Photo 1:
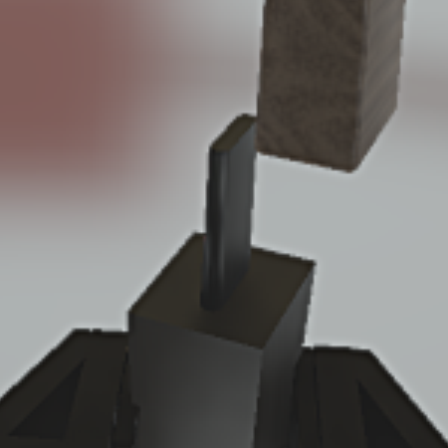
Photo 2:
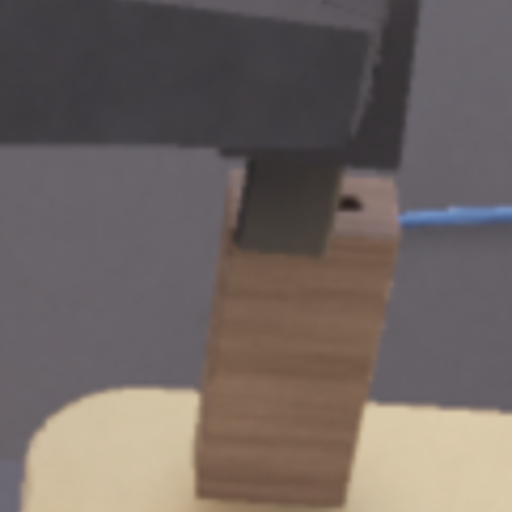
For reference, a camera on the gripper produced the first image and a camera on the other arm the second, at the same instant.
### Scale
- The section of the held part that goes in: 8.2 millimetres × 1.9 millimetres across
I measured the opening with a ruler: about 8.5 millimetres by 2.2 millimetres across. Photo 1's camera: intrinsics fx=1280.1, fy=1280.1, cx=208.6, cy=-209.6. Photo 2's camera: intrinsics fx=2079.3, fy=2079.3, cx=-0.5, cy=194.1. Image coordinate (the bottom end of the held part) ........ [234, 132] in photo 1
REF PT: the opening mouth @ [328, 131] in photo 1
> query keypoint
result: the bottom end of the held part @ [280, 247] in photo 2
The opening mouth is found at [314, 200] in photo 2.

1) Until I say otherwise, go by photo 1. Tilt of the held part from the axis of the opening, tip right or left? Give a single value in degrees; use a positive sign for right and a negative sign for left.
0
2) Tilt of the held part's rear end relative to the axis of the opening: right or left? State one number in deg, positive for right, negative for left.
0
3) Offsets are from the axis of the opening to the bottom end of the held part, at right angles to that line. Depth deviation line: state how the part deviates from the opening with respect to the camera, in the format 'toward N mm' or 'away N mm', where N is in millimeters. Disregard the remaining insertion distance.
toward 1.2 mm
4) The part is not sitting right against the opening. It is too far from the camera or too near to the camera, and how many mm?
Too near to the camera, by 1.2 mm.
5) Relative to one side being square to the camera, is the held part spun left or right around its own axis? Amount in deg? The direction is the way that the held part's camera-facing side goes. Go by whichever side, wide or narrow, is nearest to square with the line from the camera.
left, 19°
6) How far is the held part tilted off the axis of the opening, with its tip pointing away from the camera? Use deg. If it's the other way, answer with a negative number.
-1
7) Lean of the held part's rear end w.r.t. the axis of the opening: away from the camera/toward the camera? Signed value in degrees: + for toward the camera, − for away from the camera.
-1
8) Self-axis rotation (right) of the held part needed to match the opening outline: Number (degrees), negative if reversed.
1
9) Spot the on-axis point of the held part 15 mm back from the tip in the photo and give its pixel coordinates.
[224, 301]
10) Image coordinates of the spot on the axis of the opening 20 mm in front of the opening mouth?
[310, 357]
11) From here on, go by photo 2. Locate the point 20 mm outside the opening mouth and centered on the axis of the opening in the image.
[346, 11]
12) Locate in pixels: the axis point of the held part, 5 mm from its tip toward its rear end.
[288, 202]
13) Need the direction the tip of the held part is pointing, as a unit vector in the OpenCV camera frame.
[-0.06, 0.77, 0.63]
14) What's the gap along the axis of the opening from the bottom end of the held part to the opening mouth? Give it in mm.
0.3 mm
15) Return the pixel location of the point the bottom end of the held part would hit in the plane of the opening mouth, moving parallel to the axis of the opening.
[279, 250]
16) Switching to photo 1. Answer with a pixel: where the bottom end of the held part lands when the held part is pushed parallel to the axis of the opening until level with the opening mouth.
[234, 129]
